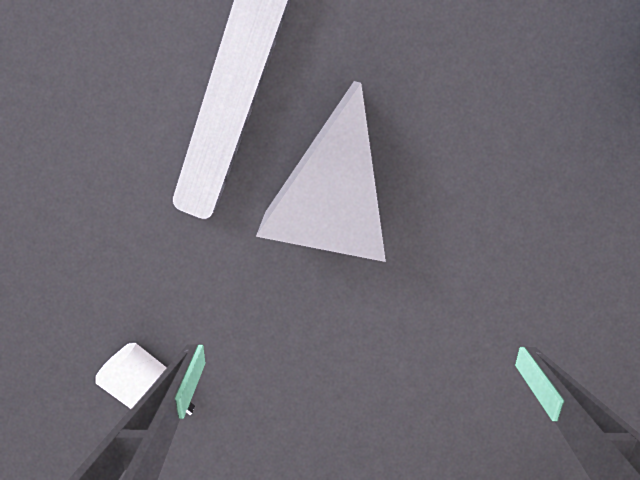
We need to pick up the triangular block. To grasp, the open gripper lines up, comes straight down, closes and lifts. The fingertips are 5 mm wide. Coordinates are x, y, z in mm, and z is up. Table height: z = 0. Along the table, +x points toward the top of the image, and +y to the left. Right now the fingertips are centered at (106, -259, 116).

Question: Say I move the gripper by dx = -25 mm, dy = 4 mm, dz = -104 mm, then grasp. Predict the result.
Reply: The fingers miss it, and close on air.

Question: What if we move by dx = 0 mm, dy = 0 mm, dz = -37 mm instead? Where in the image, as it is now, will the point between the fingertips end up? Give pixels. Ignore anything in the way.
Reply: (349, 278)

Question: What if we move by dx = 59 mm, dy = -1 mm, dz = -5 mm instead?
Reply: (378, 79)

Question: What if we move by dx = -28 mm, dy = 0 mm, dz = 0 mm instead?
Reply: (356, 442)
